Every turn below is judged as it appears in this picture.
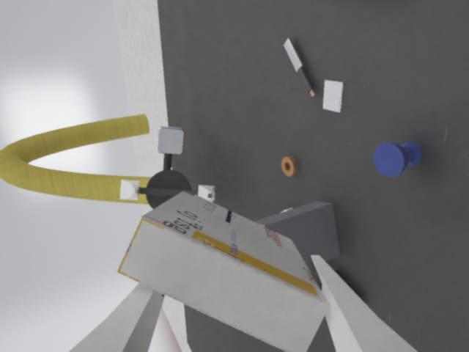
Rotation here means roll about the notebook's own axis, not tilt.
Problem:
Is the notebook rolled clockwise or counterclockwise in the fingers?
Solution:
clockwise
